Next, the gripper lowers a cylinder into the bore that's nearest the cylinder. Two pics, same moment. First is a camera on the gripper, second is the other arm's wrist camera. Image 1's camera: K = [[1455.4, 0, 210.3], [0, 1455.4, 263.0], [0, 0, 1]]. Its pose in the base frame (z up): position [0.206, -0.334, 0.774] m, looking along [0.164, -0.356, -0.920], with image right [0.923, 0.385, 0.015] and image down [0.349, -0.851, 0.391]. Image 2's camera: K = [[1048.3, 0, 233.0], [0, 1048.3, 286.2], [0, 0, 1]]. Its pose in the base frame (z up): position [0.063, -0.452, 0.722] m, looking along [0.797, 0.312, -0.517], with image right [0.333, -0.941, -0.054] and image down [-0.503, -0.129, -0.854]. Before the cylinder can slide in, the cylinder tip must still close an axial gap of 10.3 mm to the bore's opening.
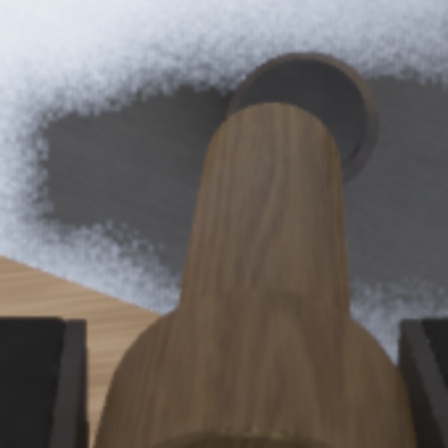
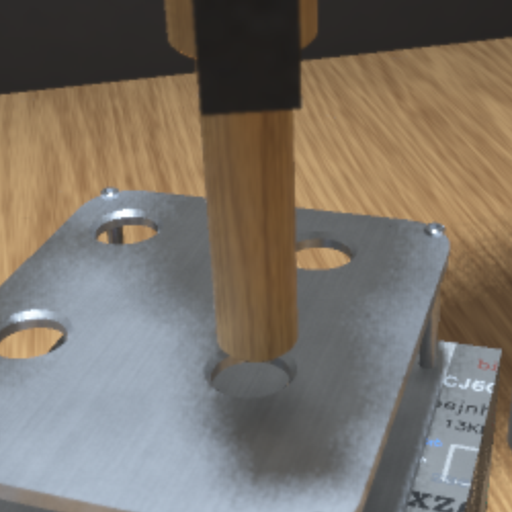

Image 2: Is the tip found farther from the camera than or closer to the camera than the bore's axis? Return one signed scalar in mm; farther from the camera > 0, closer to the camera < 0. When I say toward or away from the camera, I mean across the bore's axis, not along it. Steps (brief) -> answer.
Image 2: tip at [257, 342], bore at [250, 369]
Image 1: tip at [272, 162], bore at [302, 126]
Let g be the gap along the axis, d the offset away from image 2's camera, and s the offset to the right in image 2
s ≈ 1.9 mm
In image 2 it looks 5.7 mm out along the axis: 0.81 g + 0.58 d = 5.7
In image 1 it looks -4.9 mm across the axis (right is positive): 0.96 d - 0.29 s = -4.9
Solving: g = 10.3 mm, d = -4.5 mm
=> -4.5
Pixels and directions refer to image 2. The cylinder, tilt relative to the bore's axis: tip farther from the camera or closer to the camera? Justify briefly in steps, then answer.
Tip at [257, 342]
50 mm back along its center line: [247, 136]
If it were straight, that would be at [246, 128]
The difference has a component of 7.6 px closer to the camera
At about 2.05 px/mm, that's 7.6 / 2.05 = 3.7 mm
Its rear end leans asin(3.7 / 50) = 4° that way, so its tip points farther from the camera
=> Farther
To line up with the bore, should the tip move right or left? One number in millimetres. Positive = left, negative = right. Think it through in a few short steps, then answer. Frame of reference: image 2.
Tip at [257, 342], bore at [250, 369]
Gap along the axis ≈ 10.3 mm
Pushed straight in, it lands at [259, 381]
Its miss has a component of 8.6 px right
Scale that way ≈ 4.45 px/mm
Offset = 8.6 / 4.45 = 1.9 mm
=> 1.9
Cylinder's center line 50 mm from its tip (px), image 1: [263, 326]
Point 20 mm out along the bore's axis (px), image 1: [314, 175]
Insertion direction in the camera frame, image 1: [-0.02, -0.39, 0.92]
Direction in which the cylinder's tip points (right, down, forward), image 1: [0.06, -0.39, 0.92]
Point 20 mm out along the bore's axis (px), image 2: [246, 294]
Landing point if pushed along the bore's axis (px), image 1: [268, 138]
